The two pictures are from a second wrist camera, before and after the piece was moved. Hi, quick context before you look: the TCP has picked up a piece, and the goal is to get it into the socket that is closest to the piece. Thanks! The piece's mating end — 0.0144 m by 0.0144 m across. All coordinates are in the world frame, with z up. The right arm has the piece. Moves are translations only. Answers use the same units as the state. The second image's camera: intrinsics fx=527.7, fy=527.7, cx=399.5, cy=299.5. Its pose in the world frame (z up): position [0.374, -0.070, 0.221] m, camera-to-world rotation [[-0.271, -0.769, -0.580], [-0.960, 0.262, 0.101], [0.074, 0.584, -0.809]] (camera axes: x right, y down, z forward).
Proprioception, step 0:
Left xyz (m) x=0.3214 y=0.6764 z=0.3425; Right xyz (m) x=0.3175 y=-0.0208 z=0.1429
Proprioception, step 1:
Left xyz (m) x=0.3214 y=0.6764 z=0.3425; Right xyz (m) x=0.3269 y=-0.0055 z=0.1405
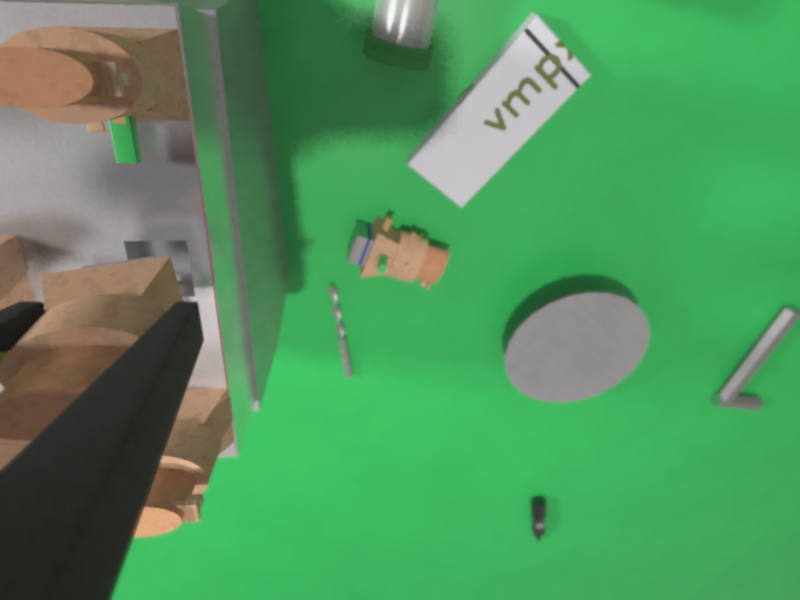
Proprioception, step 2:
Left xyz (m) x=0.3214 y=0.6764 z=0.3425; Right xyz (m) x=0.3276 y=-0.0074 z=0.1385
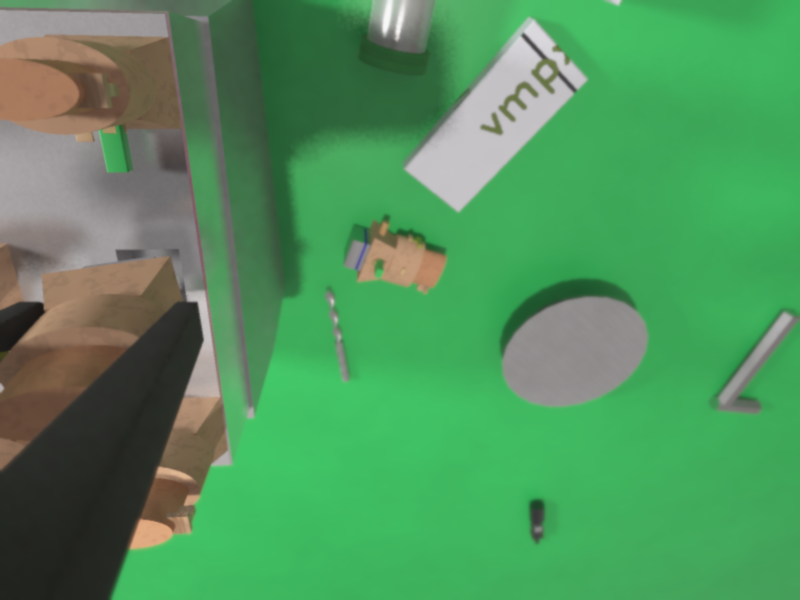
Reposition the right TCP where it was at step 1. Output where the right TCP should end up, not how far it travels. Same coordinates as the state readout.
x=0.3269 y=-0.0055 z=0.1405
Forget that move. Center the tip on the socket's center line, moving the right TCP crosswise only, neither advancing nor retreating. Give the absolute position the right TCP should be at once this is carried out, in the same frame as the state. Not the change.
x=0.3256 y=-0.0067 z=0.1389
